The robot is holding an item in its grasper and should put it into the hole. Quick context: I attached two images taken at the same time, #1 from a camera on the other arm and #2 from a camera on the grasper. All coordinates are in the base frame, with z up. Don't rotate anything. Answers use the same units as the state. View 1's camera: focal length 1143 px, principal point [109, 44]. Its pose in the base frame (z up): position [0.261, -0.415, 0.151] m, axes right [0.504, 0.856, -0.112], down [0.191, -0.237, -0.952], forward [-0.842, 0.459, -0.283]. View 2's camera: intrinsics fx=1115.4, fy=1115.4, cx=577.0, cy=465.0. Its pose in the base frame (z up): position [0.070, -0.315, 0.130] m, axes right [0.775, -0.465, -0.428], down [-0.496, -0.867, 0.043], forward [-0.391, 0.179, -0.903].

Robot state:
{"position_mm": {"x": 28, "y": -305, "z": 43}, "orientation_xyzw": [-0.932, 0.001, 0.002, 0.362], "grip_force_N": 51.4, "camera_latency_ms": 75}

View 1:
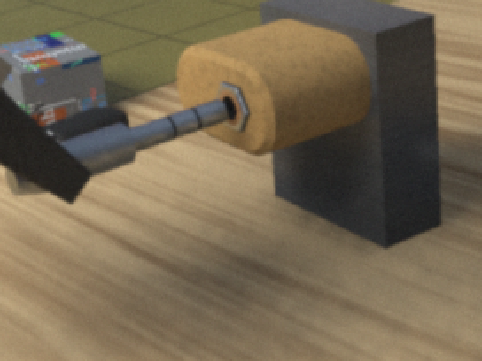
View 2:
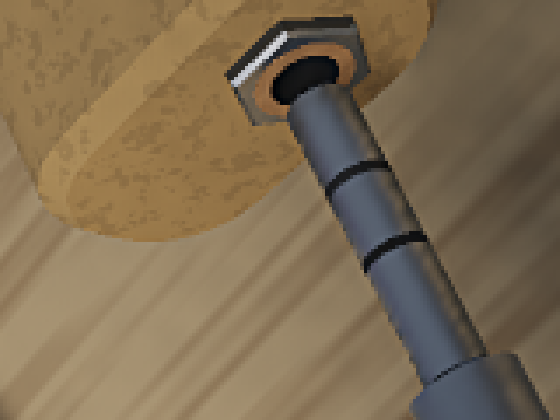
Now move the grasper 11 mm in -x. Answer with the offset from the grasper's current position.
{"x": -11, "y": 0, "z": 0}
